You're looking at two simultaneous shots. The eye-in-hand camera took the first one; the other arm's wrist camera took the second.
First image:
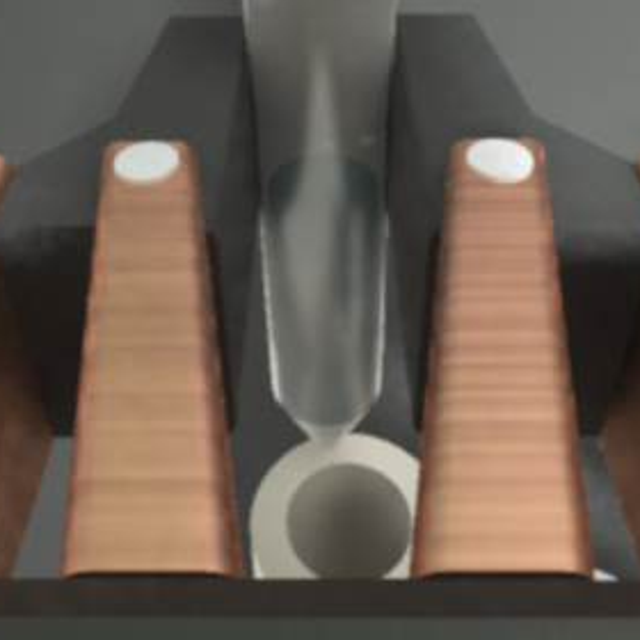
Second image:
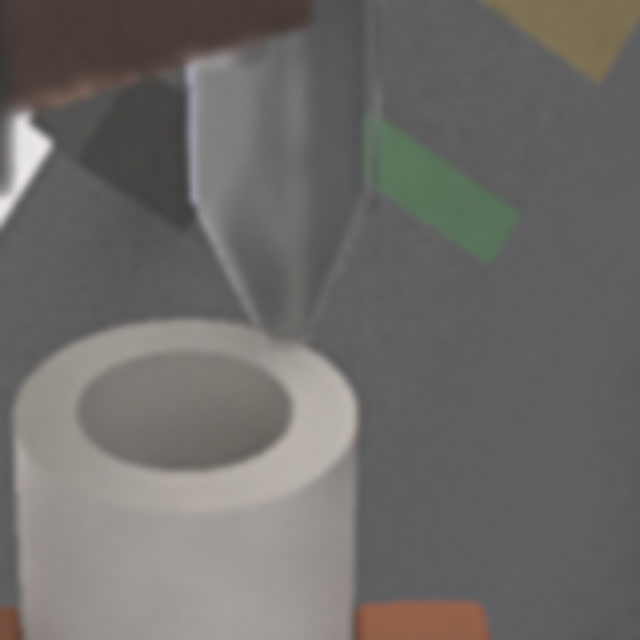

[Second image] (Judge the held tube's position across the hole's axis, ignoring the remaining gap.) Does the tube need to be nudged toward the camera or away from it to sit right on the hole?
Toward it

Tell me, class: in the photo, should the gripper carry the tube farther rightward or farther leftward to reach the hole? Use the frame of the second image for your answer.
It should carry it farther leftward.

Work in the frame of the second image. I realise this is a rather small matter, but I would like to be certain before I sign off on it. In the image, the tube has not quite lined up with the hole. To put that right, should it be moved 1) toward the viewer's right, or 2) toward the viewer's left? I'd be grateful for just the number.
2
